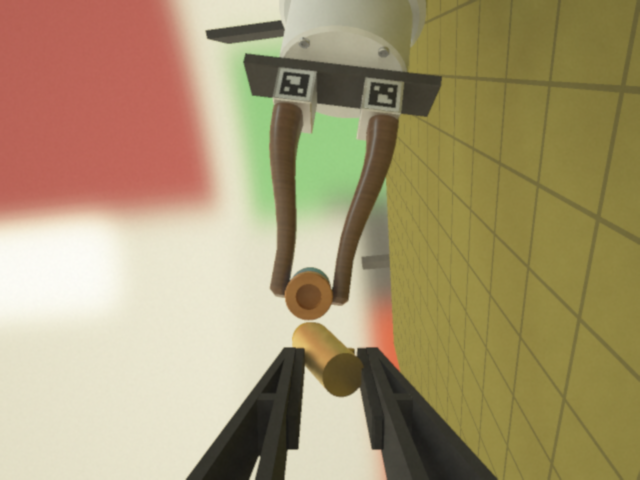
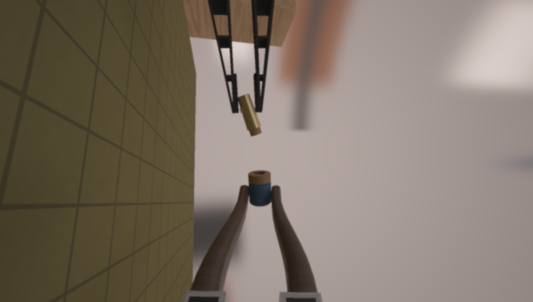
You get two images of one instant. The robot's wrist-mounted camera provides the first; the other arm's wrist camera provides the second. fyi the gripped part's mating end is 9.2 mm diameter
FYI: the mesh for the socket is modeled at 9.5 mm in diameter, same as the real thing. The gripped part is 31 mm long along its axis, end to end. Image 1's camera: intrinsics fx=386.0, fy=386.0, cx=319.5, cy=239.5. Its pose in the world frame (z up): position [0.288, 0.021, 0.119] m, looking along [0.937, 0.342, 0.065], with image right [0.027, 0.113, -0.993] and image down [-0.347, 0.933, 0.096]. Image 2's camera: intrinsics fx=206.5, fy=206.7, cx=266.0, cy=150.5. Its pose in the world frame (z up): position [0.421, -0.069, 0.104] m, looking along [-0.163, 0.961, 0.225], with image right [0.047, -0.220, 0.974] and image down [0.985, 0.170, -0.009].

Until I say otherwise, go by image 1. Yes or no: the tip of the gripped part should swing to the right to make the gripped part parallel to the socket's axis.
Yes

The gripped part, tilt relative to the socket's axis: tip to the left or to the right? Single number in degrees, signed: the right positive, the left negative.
-16

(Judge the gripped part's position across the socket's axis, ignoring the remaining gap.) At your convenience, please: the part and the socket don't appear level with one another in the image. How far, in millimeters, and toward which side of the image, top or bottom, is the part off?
Toward the bottom, 6.7 mm

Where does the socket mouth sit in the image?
[308, 296]

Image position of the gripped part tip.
[307, 337]

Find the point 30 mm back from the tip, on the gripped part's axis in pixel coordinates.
[342, 374]

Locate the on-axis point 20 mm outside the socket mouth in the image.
[306, 308]

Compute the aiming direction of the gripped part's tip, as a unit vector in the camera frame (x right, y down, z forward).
[-0.28, -0.02, 0.96]

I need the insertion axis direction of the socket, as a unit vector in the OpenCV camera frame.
[0.00, -0.02, 1.00]

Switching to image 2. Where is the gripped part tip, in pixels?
[256, 134]

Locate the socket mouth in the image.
[259, 173]

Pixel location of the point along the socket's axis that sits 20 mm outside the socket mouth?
[258, 147]

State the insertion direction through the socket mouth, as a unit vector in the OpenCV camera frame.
[0.04, 0.99, 0.17]

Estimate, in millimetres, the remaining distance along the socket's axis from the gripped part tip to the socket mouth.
29.0 mm

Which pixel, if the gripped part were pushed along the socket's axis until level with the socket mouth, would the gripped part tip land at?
[258, 170]

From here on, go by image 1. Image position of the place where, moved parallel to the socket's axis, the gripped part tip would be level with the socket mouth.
[309, 315]

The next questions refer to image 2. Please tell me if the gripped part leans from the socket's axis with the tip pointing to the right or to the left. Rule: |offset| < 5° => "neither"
Right

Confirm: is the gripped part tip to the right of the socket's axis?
No
